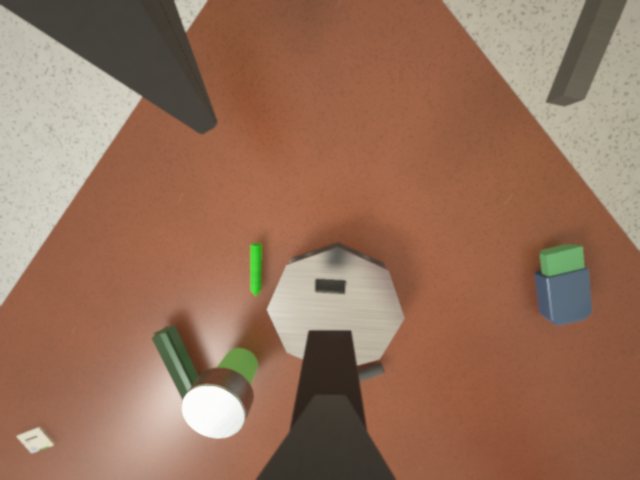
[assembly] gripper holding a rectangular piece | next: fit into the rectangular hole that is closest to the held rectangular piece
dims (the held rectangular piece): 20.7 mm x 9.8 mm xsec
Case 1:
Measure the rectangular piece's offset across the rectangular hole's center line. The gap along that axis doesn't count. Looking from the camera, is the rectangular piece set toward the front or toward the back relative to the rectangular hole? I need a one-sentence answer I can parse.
It is set toward the back.

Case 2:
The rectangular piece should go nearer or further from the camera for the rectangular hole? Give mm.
Nearer, 2.2 mm.

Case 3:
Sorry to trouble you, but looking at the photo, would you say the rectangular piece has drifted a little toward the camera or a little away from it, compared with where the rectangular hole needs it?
away

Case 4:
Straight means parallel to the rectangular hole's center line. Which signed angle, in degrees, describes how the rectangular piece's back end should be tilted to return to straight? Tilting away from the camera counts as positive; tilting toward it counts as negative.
+4°

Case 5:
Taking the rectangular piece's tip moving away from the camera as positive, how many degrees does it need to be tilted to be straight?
-4°

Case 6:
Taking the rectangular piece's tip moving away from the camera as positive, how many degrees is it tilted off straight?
4°

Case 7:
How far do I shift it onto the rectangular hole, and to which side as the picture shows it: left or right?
2.3 mm to the left

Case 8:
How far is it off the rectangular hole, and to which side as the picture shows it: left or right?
2.3 mm to the right

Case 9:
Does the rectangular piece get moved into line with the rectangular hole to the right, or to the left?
left

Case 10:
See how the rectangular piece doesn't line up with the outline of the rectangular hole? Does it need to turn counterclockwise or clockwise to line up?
clockwise

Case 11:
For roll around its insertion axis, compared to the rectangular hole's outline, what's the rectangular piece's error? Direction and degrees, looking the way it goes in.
Counterclockwise 3°

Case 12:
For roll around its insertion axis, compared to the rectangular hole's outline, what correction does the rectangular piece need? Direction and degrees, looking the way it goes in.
Clockwise 3°
